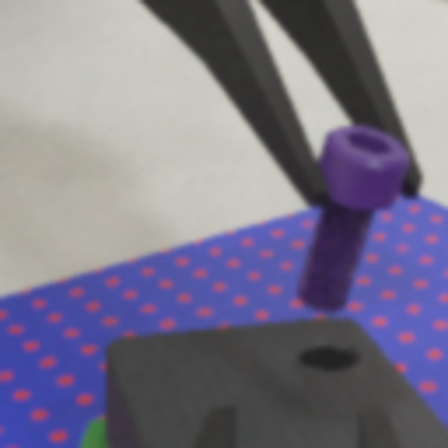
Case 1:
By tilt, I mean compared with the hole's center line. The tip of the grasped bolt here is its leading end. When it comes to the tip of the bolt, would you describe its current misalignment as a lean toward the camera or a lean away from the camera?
Away
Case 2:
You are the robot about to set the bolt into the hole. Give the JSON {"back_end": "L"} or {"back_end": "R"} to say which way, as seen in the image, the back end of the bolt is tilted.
{"back_end": "R"}
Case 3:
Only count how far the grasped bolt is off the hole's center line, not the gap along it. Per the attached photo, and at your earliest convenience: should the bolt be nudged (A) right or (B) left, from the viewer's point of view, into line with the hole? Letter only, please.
A
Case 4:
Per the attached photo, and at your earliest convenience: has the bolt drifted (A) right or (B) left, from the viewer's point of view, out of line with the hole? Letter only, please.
B
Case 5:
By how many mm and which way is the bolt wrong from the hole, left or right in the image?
2.1 mm left
